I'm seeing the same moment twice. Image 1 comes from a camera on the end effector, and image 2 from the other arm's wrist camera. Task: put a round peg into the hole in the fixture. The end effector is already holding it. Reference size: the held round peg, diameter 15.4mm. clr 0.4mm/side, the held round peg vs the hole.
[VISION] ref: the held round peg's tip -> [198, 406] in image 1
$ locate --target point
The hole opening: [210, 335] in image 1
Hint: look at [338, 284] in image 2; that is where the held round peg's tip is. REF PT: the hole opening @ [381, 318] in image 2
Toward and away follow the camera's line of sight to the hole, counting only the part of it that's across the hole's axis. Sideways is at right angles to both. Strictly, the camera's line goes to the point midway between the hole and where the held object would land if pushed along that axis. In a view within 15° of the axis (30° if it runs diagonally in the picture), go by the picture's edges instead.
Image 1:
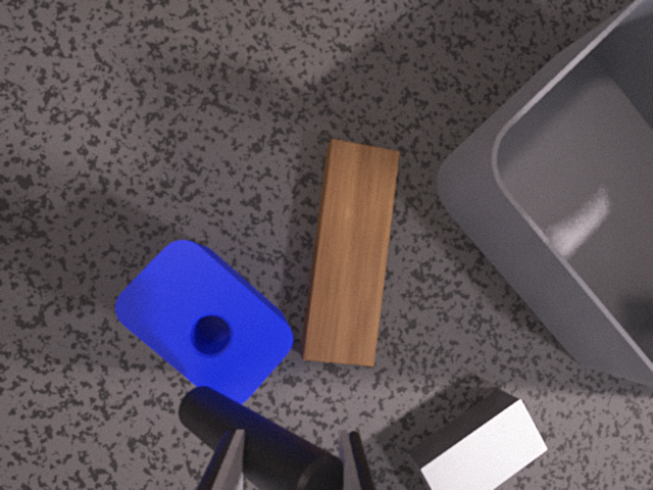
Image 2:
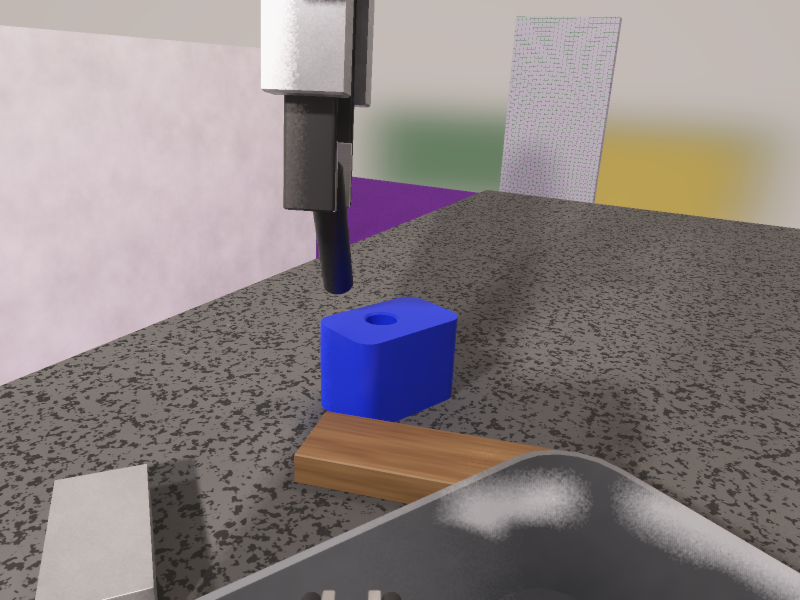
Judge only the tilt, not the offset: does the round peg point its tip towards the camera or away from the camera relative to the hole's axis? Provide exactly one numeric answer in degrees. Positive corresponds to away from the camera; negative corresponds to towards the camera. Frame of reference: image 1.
15
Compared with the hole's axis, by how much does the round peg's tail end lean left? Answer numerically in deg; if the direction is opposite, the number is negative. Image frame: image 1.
-26
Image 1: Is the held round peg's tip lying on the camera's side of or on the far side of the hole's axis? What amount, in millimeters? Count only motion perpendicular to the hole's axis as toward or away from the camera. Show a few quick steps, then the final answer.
Image 1: tip at [198, 406], hole at [210, 335]
Image 2: tip at [338, 284], hole at [381, 318]
Let g be the gap along the axis, d the offset away from image 1's camera, and s the offset to the right in image 1
s ≈ 8.0 mm
In image 1 it looks 23.4 mm out along the axis: 0.2 g + 0.97 d - 0.11 s = 23.4
In image 2 it looks 16.5 mm out along the axis: 0.93 g + 0.2 d - 0.31 s = 16.5
Solving: g = 15.7 mm, d = 21.8 mm
So: Far side, 21.8 mm
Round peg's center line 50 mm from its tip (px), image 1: [269, 455]
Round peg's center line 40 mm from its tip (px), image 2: [331, 226]
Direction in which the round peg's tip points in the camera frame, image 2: [0.00, 0.65, 0.76]
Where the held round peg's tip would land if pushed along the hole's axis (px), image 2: [338, 313]
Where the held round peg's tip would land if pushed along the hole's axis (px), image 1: [203, 392]
